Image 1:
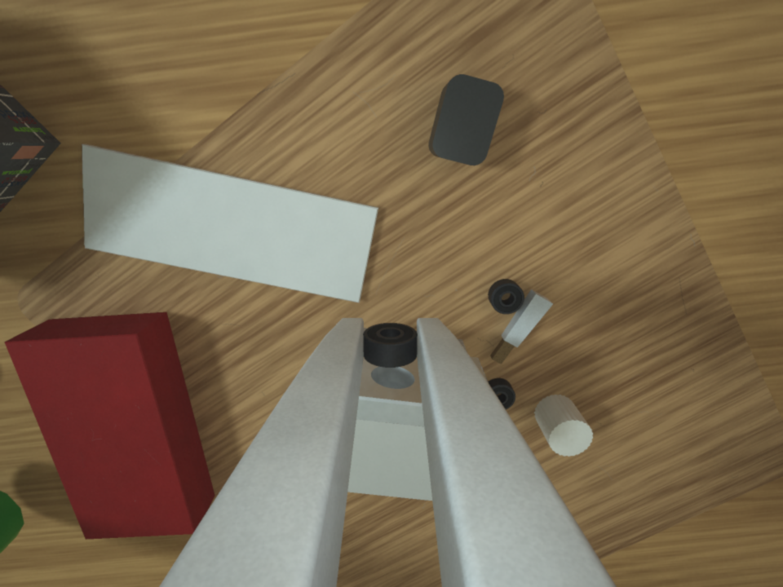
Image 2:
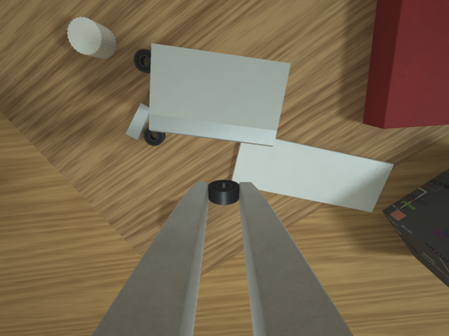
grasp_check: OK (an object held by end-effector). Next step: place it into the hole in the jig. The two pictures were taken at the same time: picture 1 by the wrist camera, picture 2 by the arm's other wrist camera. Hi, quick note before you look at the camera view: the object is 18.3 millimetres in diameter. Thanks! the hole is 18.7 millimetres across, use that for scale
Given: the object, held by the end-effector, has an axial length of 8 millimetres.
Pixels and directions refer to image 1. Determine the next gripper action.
Swing the object's tail end 8 deg right, pivoting on its leading end. Move the object 2 mm right and 28 mm away from the camera. Then push it straight in.
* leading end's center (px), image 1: [390, 354]
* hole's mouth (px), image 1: [392, 376]
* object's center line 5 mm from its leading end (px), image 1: [390, 341]
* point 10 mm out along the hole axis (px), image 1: [396, 355]
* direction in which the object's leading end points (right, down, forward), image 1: [0.00, 0.95, 0.33]
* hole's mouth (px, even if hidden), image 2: [222, 134]
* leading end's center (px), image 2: [223, 185]
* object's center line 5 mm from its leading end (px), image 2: [223, 193]
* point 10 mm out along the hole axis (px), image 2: [220, 149]
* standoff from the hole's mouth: 24 mm
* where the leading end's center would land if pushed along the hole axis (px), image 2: [229, 145]
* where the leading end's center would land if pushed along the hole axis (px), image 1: [381, 414]
